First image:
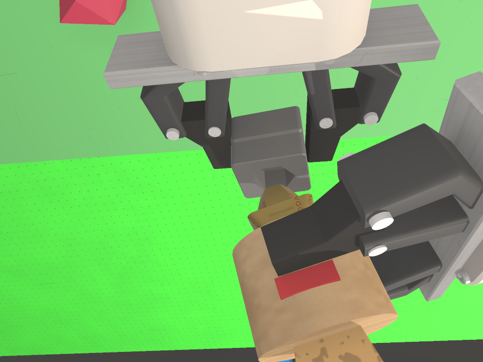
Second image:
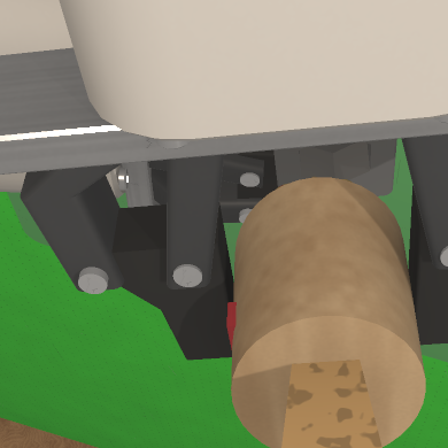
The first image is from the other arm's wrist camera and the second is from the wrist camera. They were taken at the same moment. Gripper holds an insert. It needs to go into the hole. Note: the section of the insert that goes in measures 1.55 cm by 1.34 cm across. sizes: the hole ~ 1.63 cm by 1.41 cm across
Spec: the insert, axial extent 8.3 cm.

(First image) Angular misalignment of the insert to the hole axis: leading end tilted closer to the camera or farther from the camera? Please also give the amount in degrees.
Farther, 2°
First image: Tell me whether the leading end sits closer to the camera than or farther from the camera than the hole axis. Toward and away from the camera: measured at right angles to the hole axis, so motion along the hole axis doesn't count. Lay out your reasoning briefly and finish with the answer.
The first image: leading end at (274, 192), hole at (273, 178)
The second image: leading end at (315, 196), hole at (335, 160)
Let g be the gap along the axis, d the offset away from the first image's camera, and s the offset to the right in the first image
s ≈ 0.1 mm
In the first image it looks 4.9 mm out along the axis: 0.83 g + 0.55 d = 4.9
In the second image it looks -4.5 mm across the axis (right is positive): 0.99 d + 0.16 s = -4.5
Solving: g = 8.9 mm, d = -4.6 mm
=> Closer
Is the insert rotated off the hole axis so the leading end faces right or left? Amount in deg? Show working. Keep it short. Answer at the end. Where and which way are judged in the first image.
Leading end at (274, 192)
50 mm back along its center line: (329, 344)
If it were straight, that would be at (286, 352)
The difference has a component of 43.2 px right
At about 3.81 px/mm, that's 43.2 / 3.81 = 11.3 mm
Its tail end leans asin(11.3 / 50) = 13° that way, so its leading end points left
=> Left, 13°
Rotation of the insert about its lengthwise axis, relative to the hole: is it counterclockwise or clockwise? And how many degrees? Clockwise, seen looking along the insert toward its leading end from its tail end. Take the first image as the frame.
0°
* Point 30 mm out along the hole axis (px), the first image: (279, 256)
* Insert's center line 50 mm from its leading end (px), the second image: (328, 402)
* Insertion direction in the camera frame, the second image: [-0.01, -0.90, 0.43]
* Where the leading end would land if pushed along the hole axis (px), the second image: (312, 160)
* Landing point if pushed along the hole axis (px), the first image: (272, 171)
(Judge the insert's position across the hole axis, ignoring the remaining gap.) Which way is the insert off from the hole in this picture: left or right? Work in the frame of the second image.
left
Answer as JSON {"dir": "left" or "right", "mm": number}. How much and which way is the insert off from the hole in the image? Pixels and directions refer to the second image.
{"dir": "left", "mm": 4.5}
